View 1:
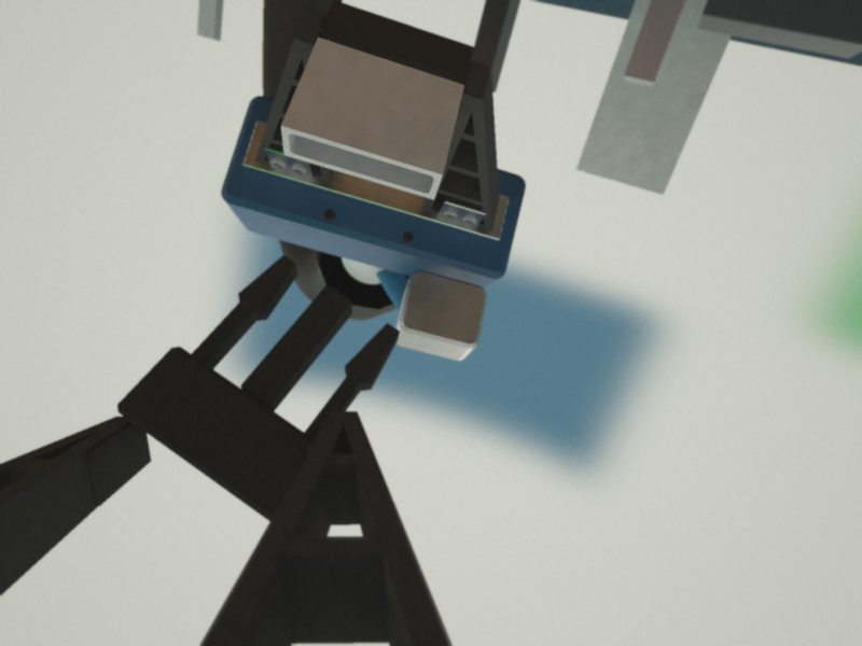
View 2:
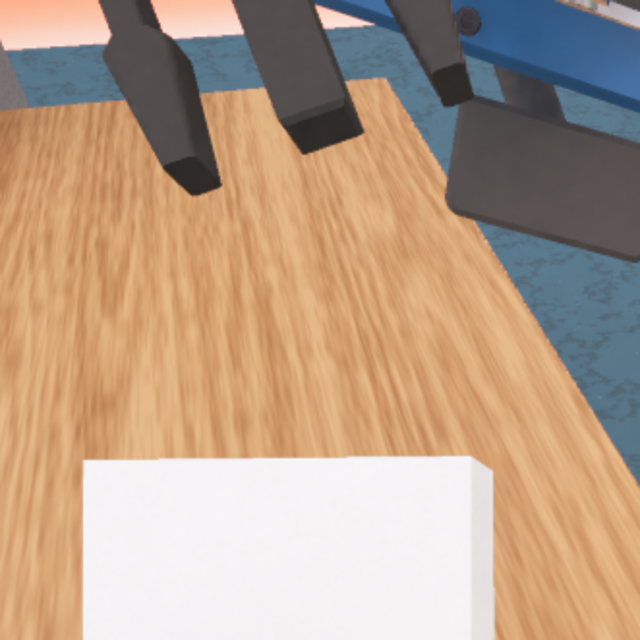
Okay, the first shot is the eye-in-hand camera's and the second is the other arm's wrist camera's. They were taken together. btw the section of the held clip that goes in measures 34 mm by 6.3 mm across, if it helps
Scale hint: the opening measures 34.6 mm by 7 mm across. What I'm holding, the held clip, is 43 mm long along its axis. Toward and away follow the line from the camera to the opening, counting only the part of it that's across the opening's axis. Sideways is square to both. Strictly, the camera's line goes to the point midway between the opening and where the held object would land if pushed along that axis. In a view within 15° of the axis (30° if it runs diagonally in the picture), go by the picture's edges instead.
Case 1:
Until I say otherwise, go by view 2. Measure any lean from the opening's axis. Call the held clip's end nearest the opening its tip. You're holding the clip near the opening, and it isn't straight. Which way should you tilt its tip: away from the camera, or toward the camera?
away
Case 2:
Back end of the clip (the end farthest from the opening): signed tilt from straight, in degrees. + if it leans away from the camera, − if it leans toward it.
9°
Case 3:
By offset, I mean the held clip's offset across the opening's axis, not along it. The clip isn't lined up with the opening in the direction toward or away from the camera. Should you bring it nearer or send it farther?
Farther
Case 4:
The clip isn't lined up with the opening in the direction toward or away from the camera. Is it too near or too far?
Too near
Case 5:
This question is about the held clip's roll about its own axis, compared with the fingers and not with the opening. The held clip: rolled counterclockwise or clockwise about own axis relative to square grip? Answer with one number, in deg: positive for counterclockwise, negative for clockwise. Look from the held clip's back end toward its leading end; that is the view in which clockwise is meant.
-12
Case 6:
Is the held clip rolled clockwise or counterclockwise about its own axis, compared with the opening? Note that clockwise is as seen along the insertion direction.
Counterclockwise
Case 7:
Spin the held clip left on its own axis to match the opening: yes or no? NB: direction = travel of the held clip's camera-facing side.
Yes
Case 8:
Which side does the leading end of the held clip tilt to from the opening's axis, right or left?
Right
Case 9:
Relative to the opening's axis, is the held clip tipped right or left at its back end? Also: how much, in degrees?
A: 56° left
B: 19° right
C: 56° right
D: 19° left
D
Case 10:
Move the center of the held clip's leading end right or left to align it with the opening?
Left
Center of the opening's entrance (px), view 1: (361, 164)
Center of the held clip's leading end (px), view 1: (340, 298)
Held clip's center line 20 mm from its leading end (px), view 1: (281, 370)
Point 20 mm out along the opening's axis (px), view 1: (338, 235)
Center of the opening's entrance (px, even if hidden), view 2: (299, 466)
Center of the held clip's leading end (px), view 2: (324, 131)
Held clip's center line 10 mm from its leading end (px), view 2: (288, 39)
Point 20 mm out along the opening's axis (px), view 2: (299, 273)
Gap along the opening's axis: 32.9 mm
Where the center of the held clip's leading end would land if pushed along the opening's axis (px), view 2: (324, 460)
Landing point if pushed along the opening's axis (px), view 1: (377, 179)
